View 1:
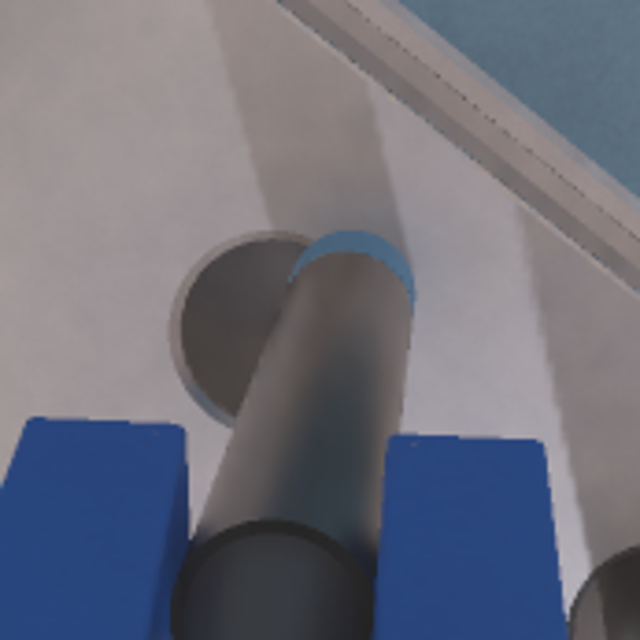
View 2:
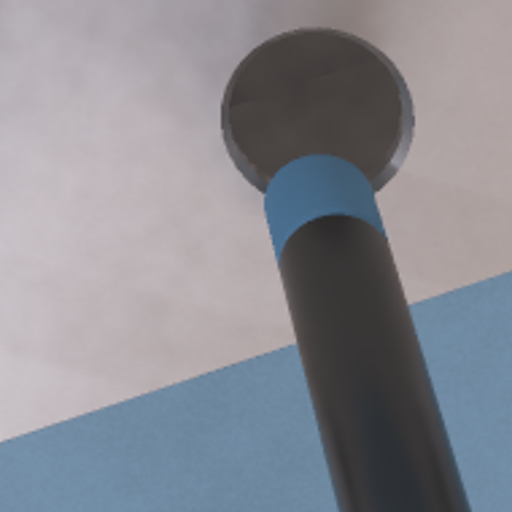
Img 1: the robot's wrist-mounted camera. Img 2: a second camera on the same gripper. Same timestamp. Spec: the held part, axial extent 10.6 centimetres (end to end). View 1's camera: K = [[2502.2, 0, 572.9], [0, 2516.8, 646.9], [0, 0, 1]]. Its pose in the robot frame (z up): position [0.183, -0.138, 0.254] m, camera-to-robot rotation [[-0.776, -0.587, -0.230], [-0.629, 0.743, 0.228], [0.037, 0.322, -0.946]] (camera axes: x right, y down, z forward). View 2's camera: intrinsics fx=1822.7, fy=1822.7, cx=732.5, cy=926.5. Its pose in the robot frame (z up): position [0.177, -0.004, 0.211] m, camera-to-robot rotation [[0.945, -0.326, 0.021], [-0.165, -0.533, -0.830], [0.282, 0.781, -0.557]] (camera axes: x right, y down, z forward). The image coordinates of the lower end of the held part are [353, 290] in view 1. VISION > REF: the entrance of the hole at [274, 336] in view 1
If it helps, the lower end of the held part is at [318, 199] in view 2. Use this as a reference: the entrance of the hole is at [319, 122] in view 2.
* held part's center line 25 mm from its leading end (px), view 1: [337, 357]
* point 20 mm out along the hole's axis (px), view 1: [254, 392]
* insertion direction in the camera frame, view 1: [-0.04, -0.32, 0.95]
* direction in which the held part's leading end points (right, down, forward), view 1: [-0.04, -0.32, 0.95]
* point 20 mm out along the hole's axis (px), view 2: [356, 250]
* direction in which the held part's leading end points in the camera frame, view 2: [-0.28, -0.78, 0.56]
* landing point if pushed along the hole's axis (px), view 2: [318, 199]
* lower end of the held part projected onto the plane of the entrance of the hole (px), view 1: [353, 290]
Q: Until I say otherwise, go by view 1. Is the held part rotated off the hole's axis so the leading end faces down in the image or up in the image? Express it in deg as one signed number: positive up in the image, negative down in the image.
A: 0
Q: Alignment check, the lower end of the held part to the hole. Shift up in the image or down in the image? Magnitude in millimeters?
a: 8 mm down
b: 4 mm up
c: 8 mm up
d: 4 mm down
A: d
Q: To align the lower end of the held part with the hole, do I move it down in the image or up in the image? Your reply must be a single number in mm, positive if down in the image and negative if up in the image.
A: 4
